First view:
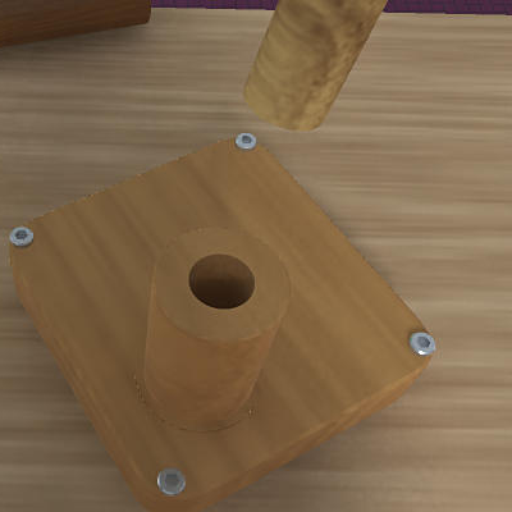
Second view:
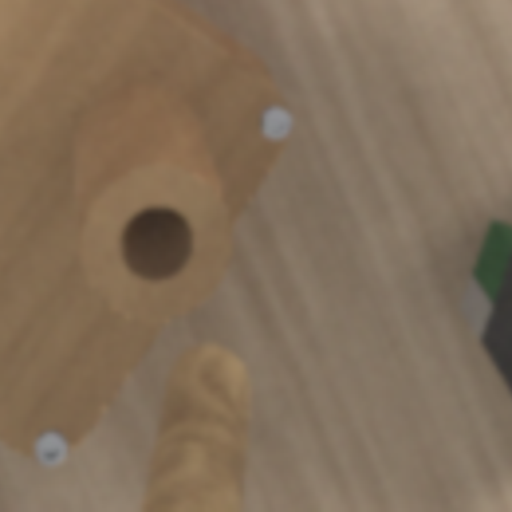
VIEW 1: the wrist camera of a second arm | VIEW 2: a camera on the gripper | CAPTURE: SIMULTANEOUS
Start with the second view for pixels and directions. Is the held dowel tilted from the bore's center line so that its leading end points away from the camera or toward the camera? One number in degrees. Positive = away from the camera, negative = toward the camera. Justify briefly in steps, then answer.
Leading end at (208, 389)
20 mm back along its center line: (198, 467)
If it were straight, that would be at (231, 490)
The difference has a component of 27.9 px toward the camera
At about 8.53 px/mm, that's 27.9 / 8.53 = 3.3 mm
Its tail end leans asin(3.3 / 20) = 9° that way, so its leading end points away from the camera
So: 9

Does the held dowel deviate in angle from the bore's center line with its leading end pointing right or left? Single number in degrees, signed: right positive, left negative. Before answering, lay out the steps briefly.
Leading end at (208, 389)
20 mm back along its center line: (198, 467)
If it were straight, that would be at (231, 490)
The difference has a component of 27.7 px left
At about 8.52 px/mm, that's 27.7 / 8.52 = 3.3 mm
Its tail end leans asin(3.3 / 20) = 9° that way, so its leading end points right
So: 9

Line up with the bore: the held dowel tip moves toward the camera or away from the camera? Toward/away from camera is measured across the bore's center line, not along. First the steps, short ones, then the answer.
The second view: leading end at (208, 389), bore at (157, 243)
The first view: leading end at (284, 102), bore at (221, 281)
Let g be the gap along the axis, d the offset away from the second view's camera, and s the offset to the right in the second view
s ≈ 3.1 mm
In the second view it looks 18.3 mm out along the axis: 0.44 g + 0.9 d - 0.01 s = 18.3
In the first view it looks 24.0 mm out along the axis: 0.58 g - 0.04 d - 0.82 s = 24.0
Solving: g = 45.6 mm, d = -1.9 mm
So: away

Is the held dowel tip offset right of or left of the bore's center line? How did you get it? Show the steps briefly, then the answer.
Leading end at (208, 389), bore at (157, 243)
Gap along the axis ≈ 45.9 mm
Pushed straight in, it lands at (172, 226)
Its miss has a component of 18.7 px right
Scale that way ≈ 5.97 px/mm
Offset = 18.7 / 5.97 = 3.1 mm
So: right
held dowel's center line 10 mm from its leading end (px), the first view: (317, 30)
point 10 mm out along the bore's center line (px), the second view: (162, 273)
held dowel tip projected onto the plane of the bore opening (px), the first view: (230, 296)

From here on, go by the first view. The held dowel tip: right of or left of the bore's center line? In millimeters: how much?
right, 2.3 mm

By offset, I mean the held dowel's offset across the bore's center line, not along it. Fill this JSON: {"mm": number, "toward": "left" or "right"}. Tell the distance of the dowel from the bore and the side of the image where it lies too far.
{"mm": 2.3, "toward": "right"}
